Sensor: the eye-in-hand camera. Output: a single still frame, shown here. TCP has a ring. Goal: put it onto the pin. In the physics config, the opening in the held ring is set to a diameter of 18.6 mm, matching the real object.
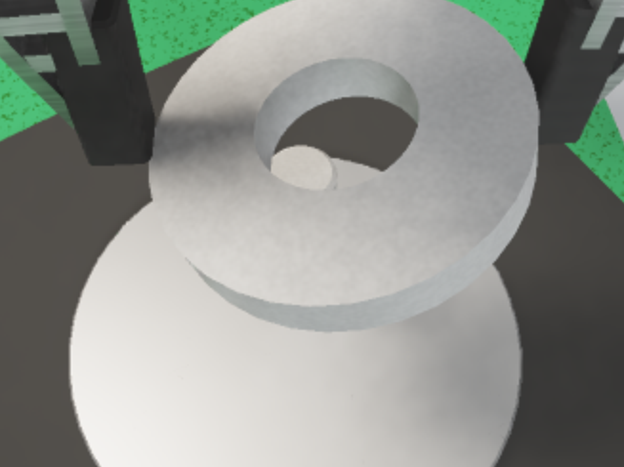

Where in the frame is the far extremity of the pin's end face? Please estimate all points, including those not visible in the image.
[302, 146]

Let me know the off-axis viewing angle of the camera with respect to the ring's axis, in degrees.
37.6

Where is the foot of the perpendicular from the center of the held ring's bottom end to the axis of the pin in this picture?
[300, 36]

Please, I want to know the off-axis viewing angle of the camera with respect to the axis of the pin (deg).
35.4

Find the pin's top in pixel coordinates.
[301, 171]

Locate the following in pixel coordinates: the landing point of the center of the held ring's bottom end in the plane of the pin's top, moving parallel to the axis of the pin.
[337, 277]

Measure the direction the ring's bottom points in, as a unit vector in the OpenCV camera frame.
[0.15, 0.59, 0.79]

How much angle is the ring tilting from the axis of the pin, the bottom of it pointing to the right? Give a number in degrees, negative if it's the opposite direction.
+13.6

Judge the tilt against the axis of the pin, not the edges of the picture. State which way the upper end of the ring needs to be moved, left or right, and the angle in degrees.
Right, 13.6 degrees

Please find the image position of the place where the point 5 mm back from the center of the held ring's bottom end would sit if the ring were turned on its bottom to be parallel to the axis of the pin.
[349, 129]

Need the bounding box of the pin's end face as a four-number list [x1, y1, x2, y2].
[270, 146, 332, 197]

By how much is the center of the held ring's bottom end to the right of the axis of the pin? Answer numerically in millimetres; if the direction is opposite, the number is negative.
+6.4

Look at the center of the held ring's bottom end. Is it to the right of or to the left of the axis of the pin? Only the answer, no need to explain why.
right

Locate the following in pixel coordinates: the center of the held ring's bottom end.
[347, 156]

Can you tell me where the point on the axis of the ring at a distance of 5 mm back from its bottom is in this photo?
[338, 130]

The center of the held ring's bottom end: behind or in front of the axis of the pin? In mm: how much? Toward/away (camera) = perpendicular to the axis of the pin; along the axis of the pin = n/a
20.3 mm in front

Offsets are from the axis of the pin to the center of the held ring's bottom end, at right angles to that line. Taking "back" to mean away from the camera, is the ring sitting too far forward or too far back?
too far forward

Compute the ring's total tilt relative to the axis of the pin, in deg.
13.6
